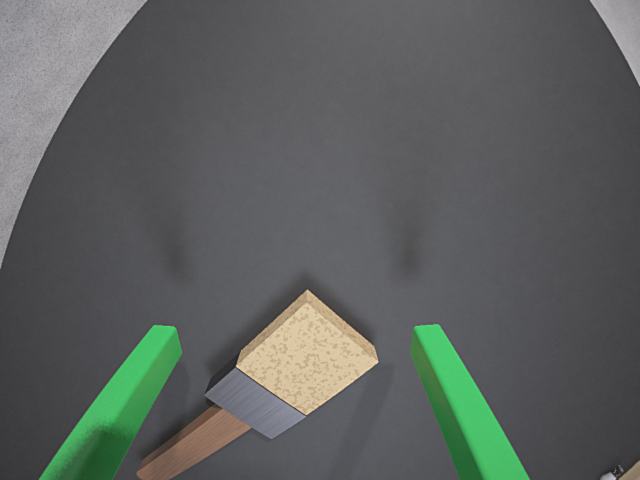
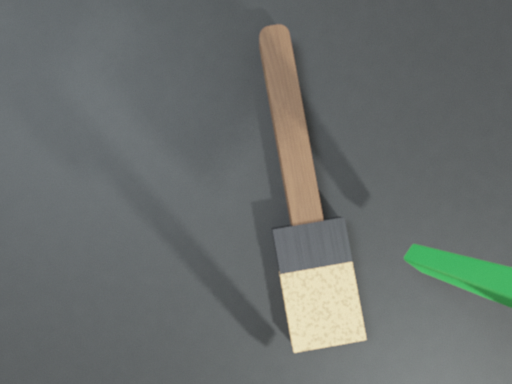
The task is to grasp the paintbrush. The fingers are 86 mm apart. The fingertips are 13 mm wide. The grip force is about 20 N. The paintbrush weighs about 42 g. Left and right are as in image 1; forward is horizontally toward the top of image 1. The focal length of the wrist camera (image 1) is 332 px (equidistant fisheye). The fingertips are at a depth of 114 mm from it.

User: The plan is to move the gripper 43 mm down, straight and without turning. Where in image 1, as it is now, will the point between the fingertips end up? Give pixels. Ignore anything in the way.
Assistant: (298, 293)

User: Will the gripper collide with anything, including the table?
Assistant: Yes.

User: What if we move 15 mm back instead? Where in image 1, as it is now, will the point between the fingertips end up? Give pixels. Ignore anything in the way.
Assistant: (293, 376)
